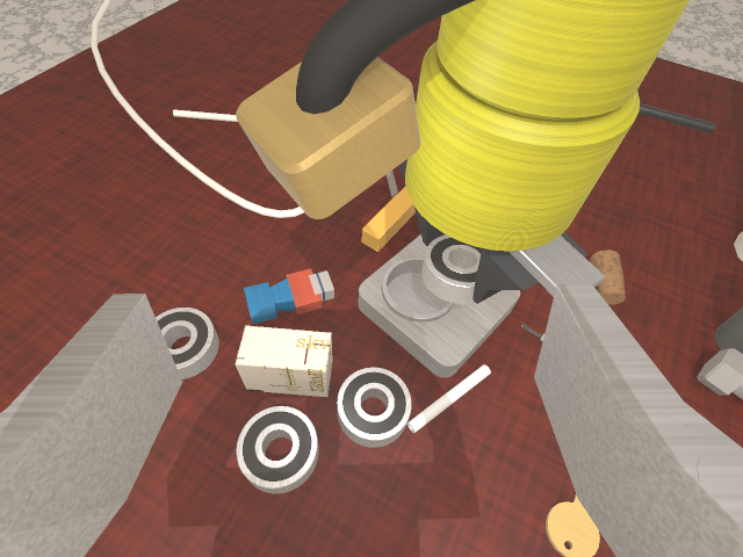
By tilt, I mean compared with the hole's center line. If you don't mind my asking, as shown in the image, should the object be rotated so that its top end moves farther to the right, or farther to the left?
Its top end should move 3° farther to the right.
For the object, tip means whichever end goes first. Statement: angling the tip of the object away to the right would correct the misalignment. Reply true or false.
false
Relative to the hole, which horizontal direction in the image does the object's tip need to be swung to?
Left
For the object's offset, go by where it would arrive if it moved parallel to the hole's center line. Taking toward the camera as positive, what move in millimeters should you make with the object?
-6.2 mm
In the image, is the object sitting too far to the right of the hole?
Yes
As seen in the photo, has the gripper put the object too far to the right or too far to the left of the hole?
It has put it too far to the right.
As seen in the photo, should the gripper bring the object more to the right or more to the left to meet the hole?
It should bring it more to the left.
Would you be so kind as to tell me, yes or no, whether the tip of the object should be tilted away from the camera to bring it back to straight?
Yes
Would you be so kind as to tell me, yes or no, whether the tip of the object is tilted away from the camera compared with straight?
No
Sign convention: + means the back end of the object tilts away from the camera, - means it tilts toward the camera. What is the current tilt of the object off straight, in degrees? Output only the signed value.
+6
